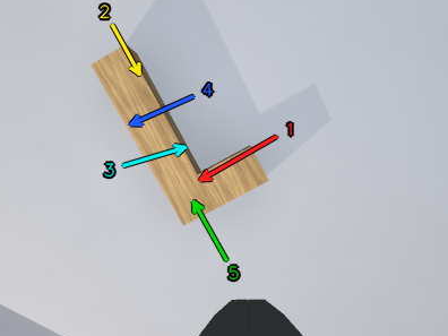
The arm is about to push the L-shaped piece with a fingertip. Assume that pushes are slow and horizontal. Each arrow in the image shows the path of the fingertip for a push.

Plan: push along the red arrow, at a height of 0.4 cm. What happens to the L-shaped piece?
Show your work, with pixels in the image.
The push goes from (275, 136) to (201, 179).
In the image, it goes mostly left.
The center of mass is at (179, 149).
The push's line passes below the center of mass.
Pushing left, below the center of mass, turns it clockwise.
Answer: It slides, and turns clockwise by about 35° (seen from above).
